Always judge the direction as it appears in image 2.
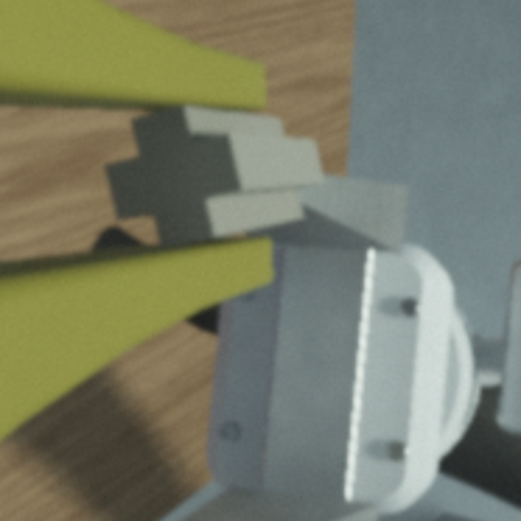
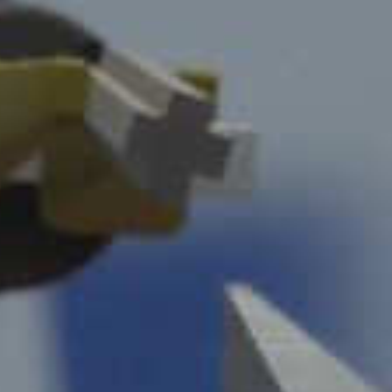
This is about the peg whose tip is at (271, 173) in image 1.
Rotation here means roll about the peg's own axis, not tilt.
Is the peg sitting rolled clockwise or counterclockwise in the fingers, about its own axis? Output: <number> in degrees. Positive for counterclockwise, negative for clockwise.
-11.3
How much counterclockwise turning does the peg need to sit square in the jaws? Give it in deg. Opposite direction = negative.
+11.3
